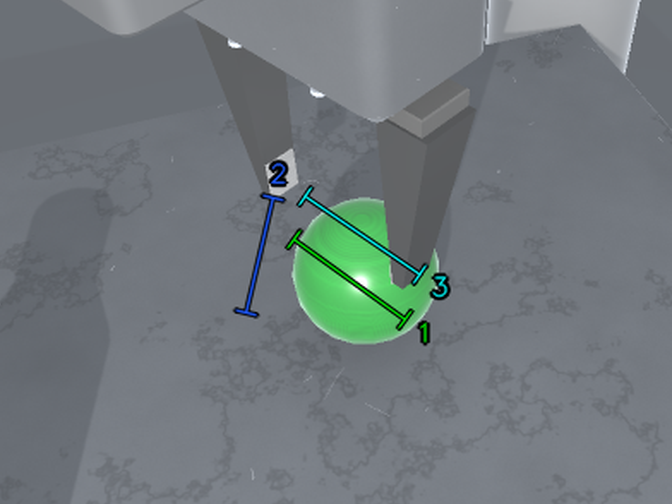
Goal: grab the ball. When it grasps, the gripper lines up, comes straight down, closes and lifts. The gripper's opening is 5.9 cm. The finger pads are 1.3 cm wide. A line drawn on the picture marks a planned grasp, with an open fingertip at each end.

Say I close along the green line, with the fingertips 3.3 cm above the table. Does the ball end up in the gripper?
Yes
